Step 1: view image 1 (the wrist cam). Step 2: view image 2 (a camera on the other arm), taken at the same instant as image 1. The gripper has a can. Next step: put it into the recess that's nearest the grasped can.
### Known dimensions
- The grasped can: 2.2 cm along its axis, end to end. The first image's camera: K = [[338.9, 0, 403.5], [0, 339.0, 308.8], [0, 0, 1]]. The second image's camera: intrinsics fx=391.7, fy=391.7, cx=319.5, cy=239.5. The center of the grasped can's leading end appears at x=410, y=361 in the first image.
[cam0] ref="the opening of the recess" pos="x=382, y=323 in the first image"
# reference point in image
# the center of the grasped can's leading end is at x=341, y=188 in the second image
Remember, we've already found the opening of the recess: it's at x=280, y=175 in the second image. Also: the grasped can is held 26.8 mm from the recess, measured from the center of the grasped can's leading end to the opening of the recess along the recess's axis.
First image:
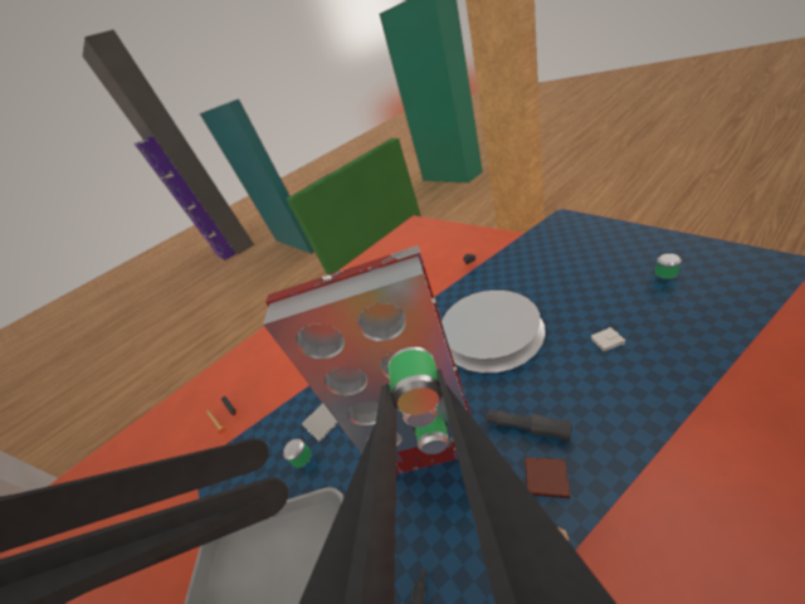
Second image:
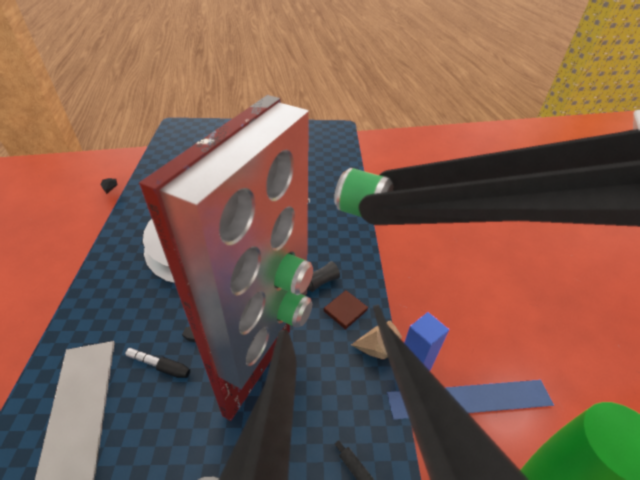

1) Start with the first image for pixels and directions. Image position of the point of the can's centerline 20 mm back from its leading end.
x=417, y=396
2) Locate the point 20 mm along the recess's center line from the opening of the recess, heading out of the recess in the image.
x=384, y=350
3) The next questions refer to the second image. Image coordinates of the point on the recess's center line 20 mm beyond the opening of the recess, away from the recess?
x=318, y=188
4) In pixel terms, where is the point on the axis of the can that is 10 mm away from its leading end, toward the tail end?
x=361, y=193
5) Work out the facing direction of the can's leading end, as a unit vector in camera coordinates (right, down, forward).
[-0.90, -0.31, 0.31]
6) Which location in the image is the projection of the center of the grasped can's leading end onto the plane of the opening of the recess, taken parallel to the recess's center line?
x=292, y=172
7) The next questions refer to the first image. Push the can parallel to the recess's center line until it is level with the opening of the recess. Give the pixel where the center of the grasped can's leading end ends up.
x=404, y=322
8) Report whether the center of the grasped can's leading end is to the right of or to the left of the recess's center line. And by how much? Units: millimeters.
Right, 11.1 mm
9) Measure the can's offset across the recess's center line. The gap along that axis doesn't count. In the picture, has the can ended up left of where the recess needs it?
No
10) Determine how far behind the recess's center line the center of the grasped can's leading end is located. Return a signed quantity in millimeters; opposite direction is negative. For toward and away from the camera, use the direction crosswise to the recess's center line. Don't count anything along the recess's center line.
1.8
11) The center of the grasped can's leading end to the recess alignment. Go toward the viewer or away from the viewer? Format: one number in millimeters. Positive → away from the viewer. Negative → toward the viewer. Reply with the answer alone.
-1.8
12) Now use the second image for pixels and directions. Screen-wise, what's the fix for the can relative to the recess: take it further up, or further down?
Take it further down on the screen.
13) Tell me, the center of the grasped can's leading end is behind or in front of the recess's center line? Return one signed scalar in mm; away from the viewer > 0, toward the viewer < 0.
10.7
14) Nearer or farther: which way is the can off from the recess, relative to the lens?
Farther
